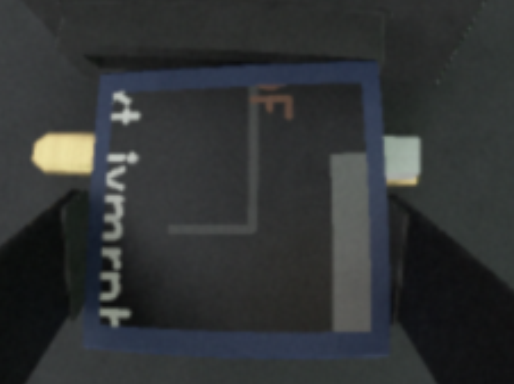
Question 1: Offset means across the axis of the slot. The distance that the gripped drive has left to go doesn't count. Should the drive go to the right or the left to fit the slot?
It should go to the left.
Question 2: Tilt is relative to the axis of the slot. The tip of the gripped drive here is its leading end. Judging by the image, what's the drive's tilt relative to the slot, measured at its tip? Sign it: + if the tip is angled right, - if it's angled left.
-6°
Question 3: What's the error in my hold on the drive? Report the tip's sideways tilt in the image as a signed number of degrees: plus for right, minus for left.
-6°
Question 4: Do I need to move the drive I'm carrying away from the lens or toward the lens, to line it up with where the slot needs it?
I need to move it away from the lens.
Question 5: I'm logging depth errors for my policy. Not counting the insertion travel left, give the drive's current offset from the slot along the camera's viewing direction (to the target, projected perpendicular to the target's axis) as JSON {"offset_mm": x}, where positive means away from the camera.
{"offset_mm": -7.8}
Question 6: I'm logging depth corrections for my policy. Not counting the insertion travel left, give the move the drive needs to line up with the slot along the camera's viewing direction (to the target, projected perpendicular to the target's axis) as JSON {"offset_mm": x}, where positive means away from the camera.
{"offset_mm": 7.8}
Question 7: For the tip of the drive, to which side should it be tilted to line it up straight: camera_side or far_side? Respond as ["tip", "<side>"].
["tip", "camera_side"]
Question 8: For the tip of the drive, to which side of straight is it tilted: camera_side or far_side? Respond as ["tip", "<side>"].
["tip", "far_side"]
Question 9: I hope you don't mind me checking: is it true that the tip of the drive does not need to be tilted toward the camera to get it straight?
No
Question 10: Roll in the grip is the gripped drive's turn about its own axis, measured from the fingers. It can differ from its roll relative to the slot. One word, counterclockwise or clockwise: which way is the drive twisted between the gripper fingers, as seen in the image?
counterclockwise
